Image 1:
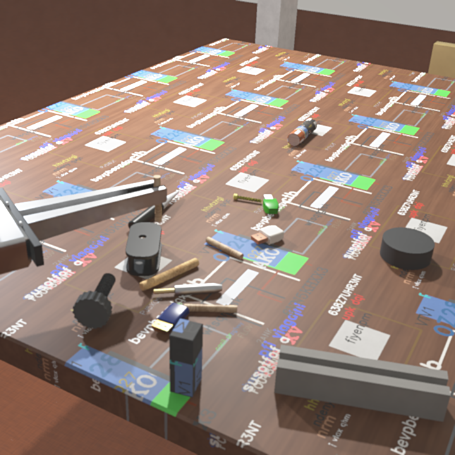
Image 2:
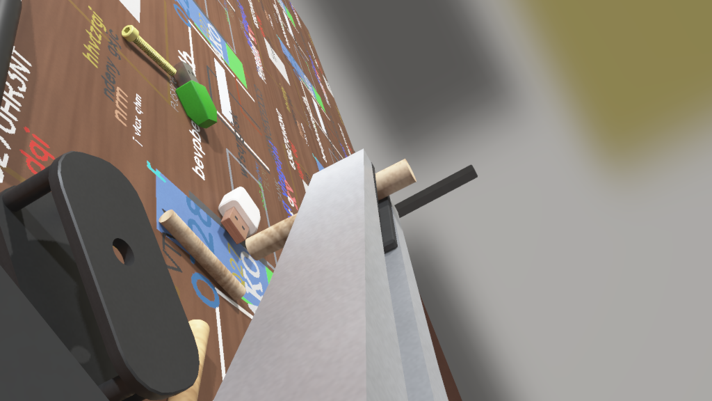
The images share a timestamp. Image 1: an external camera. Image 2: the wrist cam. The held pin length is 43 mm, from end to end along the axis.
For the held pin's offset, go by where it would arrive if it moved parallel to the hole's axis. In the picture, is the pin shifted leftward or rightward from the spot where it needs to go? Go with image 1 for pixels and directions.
It's shifted rightward.

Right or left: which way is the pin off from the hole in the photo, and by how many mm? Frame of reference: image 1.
Right, 15 mm

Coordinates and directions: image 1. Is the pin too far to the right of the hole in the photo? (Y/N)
Y

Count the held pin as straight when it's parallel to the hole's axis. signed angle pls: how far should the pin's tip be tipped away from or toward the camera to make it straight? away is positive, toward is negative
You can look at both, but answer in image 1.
-2°

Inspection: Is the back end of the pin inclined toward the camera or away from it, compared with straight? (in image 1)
The back end is inclined 2° toward the camera.

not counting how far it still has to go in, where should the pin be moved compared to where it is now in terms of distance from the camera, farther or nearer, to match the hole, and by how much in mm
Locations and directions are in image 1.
farther, 11 mm

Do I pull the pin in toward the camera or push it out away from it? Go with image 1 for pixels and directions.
Push it out away from the camera, 11 mm.

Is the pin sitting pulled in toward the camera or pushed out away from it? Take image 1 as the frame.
Pulled in toward the camera, 11 mm.
